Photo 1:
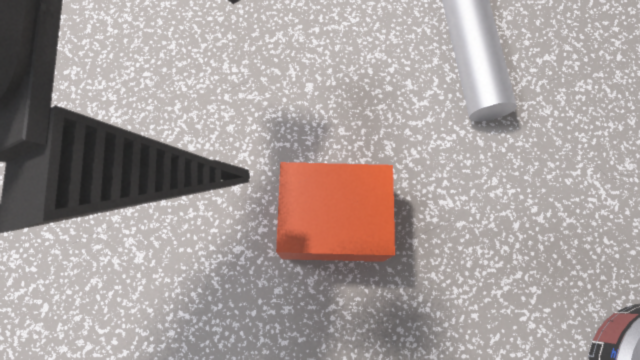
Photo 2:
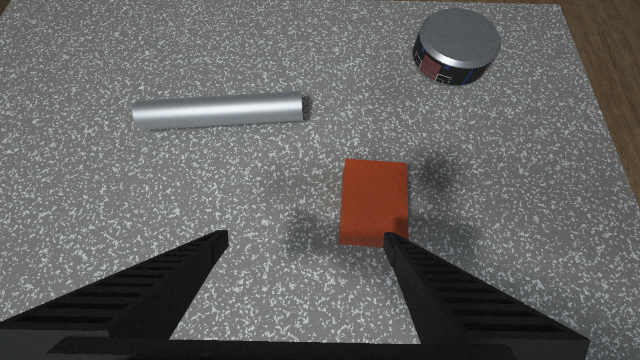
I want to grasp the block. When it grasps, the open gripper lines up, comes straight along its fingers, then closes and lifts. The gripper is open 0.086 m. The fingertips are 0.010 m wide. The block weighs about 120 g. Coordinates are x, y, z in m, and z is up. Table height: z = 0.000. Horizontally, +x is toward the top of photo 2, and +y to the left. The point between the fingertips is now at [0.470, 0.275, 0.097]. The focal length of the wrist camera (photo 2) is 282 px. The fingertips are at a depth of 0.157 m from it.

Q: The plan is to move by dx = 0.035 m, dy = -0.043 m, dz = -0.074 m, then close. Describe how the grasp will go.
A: It's held firmly, and lifts cleanly.

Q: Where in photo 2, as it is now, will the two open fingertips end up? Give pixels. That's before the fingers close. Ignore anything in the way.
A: [311, 212] and [413, 214]

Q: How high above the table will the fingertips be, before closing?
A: 0.022 m

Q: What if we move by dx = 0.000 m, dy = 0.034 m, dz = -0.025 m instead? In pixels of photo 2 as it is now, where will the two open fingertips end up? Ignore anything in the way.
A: [186, 245] and [321, 247]
